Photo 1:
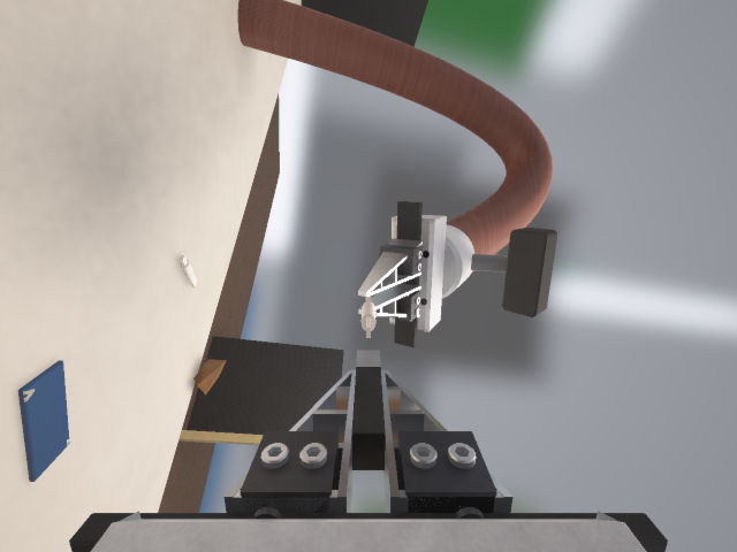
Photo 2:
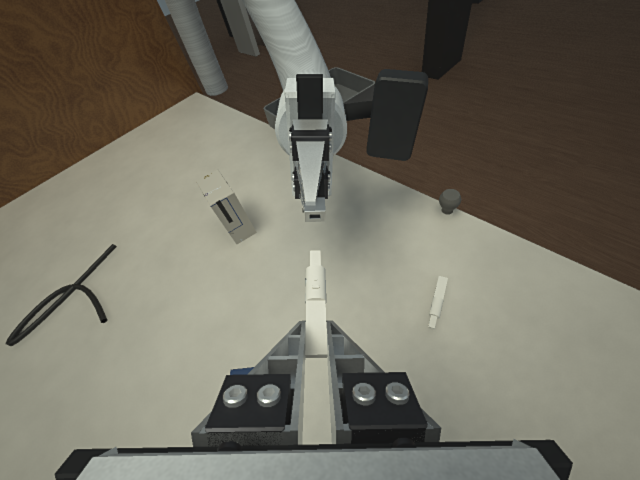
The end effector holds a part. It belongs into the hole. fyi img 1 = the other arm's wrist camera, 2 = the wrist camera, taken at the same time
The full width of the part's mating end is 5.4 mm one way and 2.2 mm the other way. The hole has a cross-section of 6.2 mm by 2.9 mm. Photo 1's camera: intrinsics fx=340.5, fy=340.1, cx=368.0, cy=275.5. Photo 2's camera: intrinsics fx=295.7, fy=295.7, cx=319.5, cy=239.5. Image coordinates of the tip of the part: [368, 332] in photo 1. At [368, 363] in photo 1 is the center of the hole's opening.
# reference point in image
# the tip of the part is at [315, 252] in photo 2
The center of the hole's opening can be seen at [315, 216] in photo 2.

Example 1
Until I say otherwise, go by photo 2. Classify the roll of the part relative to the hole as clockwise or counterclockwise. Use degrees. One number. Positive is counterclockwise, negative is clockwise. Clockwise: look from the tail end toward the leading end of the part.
0
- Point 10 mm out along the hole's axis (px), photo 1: [368, 350]
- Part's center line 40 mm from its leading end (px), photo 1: [368, 301]
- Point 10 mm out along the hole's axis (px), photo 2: [315, 229]
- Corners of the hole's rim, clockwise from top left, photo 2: [309, 214], [320, 214], [320, 218], [309, 218]
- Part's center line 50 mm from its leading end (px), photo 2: [316, 351]
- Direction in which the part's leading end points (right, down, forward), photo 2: [-0.02, -0.72, 0.69]
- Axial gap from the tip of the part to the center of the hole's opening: 26.0 mm
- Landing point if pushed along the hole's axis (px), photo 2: [315, 216]
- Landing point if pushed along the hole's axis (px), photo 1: [368, 363]
